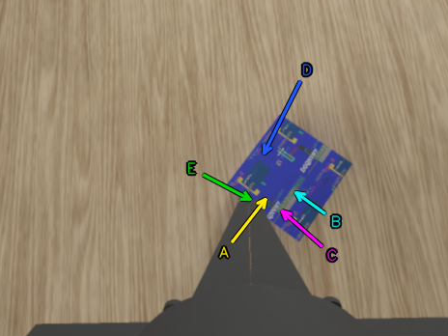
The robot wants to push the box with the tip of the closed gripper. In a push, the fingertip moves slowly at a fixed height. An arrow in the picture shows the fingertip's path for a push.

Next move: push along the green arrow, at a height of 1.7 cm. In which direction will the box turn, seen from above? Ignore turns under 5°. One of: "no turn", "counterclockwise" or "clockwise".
counterclockwise
